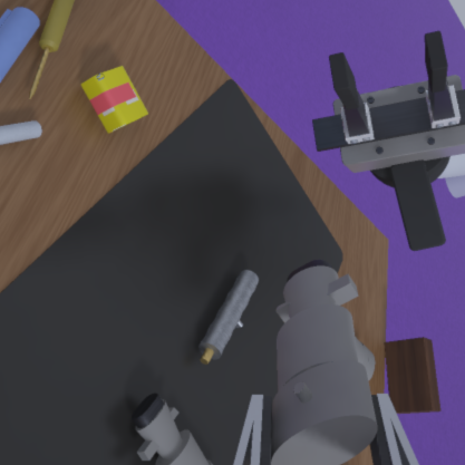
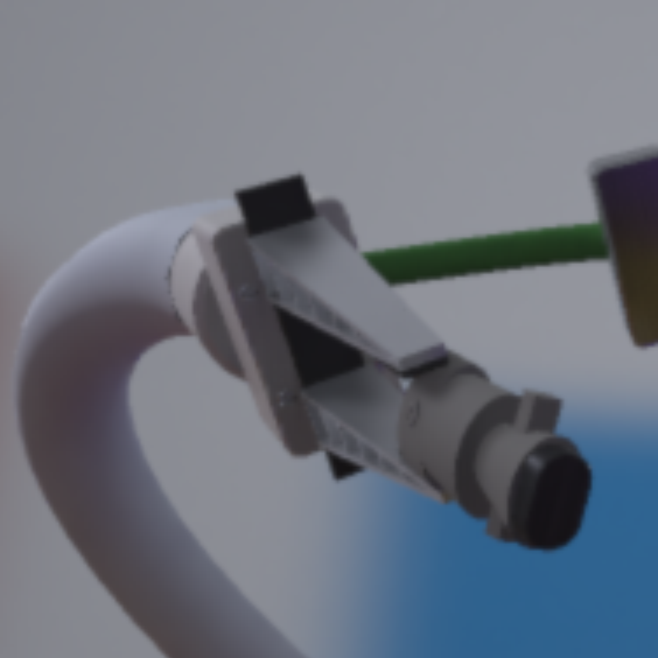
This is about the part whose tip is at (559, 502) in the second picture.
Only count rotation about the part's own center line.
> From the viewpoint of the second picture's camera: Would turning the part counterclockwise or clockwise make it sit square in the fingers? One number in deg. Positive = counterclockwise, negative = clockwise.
32
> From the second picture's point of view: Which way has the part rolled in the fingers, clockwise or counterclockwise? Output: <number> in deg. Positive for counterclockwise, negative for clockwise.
-32
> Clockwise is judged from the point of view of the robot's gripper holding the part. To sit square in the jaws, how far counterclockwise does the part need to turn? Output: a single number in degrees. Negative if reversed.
-32
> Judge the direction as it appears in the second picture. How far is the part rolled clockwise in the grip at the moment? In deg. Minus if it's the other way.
32
